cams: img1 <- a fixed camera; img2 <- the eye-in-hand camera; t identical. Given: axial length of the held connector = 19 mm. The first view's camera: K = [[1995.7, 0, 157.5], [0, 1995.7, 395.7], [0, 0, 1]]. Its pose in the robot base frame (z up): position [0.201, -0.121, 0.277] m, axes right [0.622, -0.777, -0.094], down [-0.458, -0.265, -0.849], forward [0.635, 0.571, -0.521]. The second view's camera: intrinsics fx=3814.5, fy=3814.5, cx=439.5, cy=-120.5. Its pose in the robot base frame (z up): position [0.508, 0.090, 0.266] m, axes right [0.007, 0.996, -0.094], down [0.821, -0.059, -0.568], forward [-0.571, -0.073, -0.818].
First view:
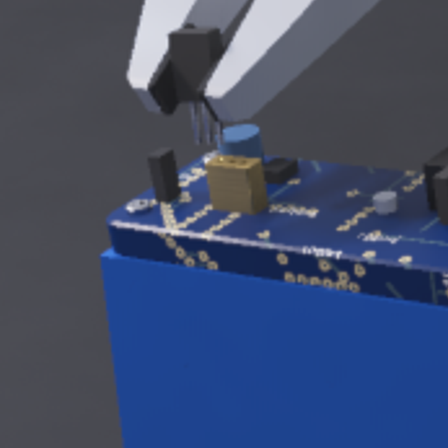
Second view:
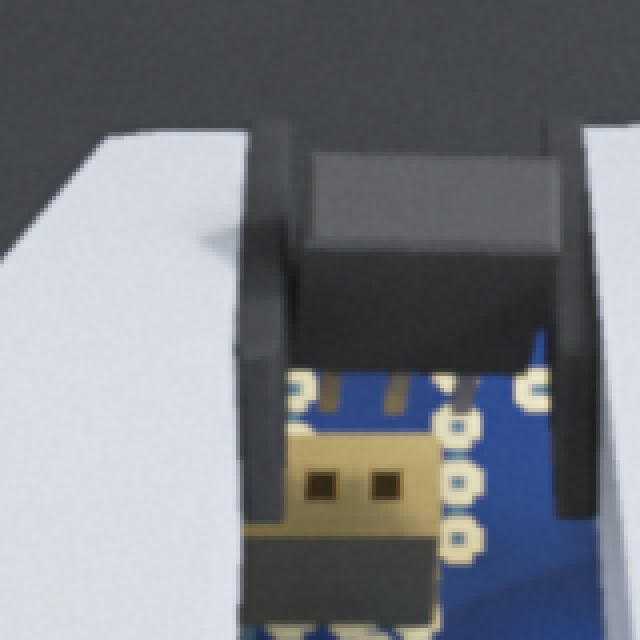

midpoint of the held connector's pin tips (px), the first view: (210, 143)
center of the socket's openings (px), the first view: (232, 161)
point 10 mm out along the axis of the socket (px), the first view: (222, 106)
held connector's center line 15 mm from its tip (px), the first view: (197, 56)
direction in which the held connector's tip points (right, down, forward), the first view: [0.15, 0.93, 0.34]
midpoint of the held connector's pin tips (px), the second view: (393, 404)
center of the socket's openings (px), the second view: (320, 484)
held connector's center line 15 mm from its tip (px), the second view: (423, 251)
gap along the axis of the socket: 3.7 mm
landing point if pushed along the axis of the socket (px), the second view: (392, 448)
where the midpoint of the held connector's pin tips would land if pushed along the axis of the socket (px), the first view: (214, 163)

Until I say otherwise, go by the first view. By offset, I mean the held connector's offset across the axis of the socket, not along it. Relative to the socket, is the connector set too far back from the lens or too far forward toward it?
Too far back from the lens, 0.7 mm.

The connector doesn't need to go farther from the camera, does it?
No, it doesn't.

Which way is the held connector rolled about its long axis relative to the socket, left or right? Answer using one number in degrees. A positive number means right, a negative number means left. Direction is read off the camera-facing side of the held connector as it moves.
0

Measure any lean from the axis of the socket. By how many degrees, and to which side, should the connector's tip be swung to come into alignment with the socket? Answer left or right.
2 degrees, right

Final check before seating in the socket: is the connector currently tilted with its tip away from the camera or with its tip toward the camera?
It is tilted with its tip 7° toward the camera.

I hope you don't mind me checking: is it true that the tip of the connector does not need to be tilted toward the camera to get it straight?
Yes

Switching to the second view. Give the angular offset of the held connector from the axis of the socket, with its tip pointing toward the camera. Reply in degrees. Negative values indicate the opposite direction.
-6

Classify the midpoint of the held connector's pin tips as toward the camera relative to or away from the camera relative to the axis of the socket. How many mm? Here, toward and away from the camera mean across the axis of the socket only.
away, 1.6 mm

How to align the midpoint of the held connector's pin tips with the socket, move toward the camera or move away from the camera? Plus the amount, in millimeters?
toward, 1.6 mm
